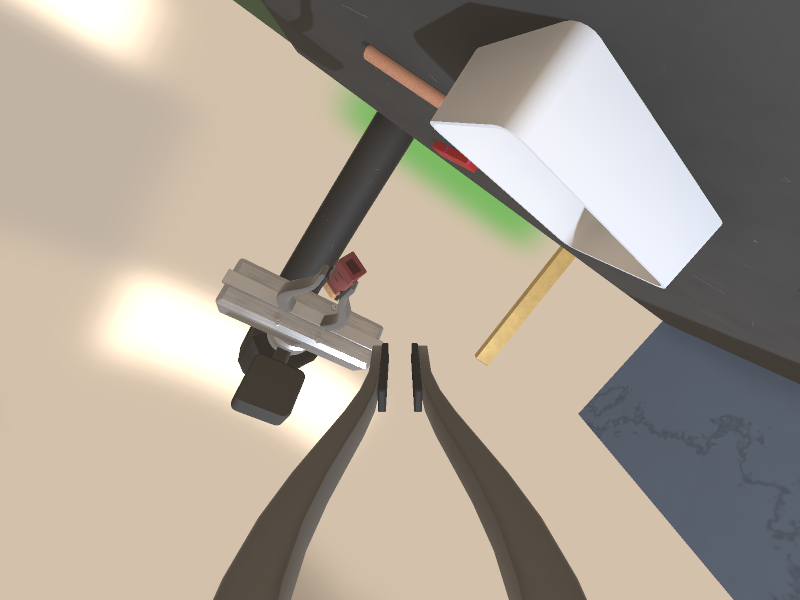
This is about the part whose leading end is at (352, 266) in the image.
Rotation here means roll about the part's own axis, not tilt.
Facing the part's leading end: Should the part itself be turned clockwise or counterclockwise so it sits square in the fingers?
counterclockwise
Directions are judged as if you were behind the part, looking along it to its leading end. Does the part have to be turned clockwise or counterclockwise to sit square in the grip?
clockwise
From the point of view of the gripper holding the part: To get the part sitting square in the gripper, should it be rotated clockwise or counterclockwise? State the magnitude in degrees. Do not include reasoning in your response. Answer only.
31.0 degrees clockwise
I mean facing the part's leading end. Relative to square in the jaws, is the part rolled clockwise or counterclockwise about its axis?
clockwise
